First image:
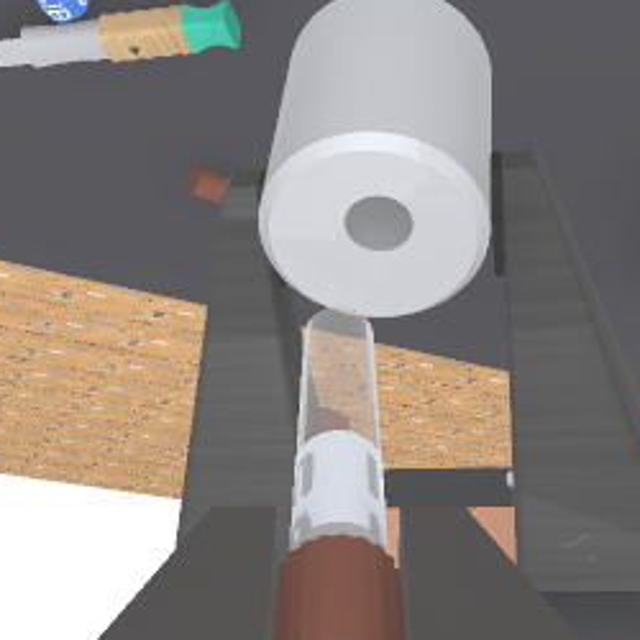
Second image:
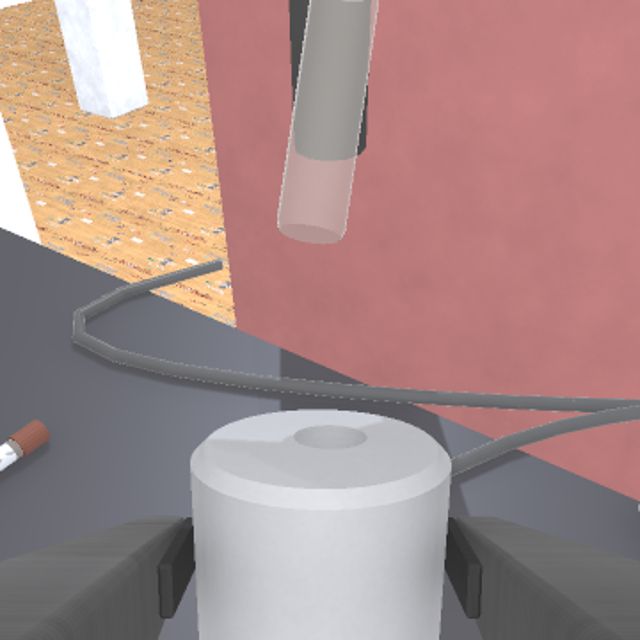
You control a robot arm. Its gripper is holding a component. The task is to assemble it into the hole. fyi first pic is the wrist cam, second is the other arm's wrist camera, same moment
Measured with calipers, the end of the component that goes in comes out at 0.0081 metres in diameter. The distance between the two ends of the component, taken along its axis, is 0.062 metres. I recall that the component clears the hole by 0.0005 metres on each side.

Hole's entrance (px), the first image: (378,224)
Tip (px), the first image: (338,335)
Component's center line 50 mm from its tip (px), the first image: (338,596)
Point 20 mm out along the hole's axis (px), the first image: (367,330)
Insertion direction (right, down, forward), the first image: [0.09, -0.78, 0.62]
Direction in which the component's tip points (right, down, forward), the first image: [0.00, -0.52, 0.85]
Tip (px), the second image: (309,234)
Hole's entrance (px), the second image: (330,436)
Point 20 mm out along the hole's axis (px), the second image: (332,270)
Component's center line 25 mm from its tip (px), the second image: (340,24)
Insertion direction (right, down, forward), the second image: [-0.01, 0.95, 0.31]
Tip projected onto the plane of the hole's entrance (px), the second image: (309,428)
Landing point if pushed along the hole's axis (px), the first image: (355,206)

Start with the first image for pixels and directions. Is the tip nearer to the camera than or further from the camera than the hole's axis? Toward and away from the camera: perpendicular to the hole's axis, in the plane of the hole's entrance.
Nearer

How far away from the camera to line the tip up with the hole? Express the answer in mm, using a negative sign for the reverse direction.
2.4

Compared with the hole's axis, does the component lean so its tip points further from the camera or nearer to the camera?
Further

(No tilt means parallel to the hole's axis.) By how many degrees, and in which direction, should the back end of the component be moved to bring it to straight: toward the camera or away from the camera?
21°, away from the camera

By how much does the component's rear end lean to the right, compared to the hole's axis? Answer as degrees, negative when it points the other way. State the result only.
3

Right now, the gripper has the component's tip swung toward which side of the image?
Left
